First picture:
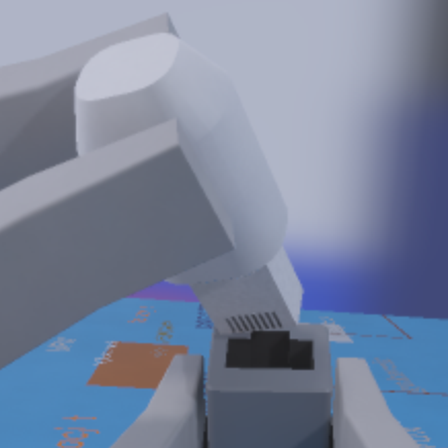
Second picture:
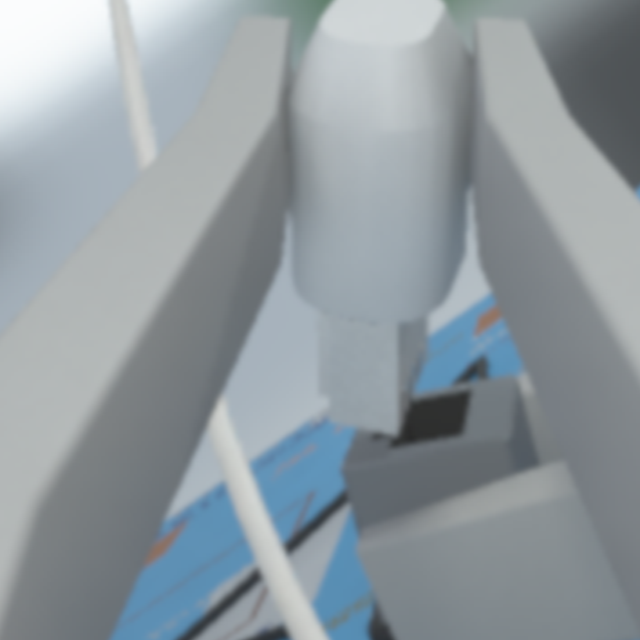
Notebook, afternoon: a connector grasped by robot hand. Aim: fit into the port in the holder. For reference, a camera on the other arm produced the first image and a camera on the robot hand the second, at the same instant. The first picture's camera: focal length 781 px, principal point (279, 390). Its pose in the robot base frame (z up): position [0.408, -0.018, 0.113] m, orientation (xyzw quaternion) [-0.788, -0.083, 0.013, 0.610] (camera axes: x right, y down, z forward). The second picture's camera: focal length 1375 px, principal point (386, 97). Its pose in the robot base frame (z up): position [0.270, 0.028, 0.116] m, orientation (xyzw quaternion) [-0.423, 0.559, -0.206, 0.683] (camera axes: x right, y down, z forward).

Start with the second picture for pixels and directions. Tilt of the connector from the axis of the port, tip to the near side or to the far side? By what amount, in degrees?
Far side, 23.8°
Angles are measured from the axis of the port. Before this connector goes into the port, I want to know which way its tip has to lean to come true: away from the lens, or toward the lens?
Toward the lens
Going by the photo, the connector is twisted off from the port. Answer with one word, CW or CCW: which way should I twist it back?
CCW
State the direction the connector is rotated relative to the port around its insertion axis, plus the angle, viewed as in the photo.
clockwise, 10.5°
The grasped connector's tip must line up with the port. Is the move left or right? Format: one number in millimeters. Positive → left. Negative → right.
-4.3
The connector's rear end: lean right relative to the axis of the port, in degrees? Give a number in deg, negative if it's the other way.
+11.9
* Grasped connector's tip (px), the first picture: (262, 313)
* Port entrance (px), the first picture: (270, 353)
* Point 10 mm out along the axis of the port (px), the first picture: (271, 292)
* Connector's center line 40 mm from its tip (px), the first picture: (130, 73)
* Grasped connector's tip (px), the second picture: (380, 391)
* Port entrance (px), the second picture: (432, 417)
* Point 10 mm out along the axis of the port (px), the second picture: (407, 321)
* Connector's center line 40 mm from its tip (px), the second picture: (382, 22)
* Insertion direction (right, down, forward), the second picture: [0.24, 0.96, 0.12]
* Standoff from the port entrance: 4.1 mm
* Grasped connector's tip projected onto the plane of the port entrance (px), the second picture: (390, 430)
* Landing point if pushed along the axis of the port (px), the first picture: (262, 337)
